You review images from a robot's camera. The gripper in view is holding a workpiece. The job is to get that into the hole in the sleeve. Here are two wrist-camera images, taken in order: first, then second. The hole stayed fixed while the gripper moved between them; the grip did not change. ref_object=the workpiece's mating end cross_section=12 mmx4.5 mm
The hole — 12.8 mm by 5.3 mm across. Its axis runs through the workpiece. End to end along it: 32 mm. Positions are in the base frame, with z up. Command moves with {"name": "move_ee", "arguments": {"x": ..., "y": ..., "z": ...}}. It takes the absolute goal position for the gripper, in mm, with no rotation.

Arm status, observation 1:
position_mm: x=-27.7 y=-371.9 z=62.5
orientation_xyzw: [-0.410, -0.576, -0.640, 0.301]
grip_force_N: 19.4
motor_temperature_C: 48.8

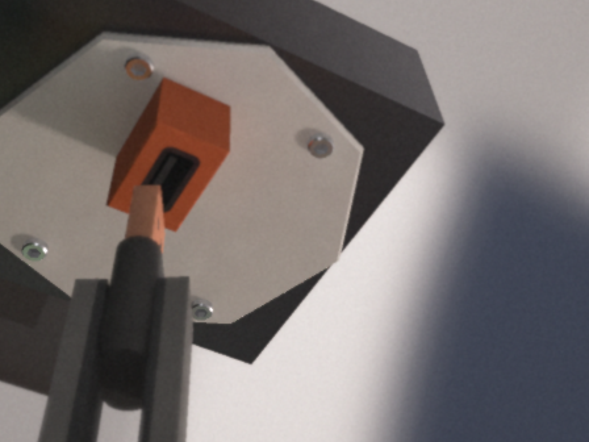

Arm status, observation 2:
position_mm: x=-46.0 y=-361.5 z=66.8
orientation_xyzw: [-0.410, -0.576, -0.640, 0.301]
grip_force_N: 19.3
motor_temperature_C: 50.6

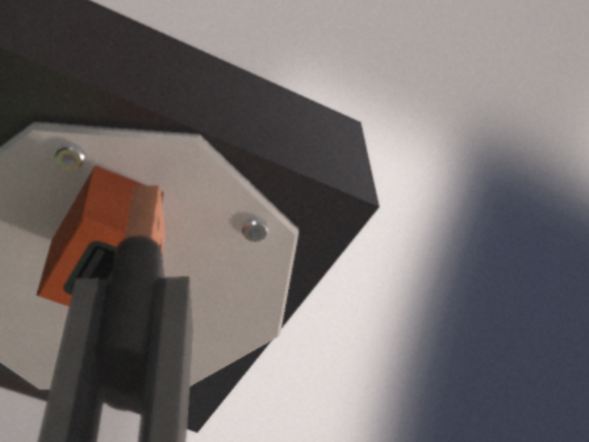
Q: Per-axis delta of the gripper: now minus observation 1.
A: x=-18.3 y=10.4 z=4.3
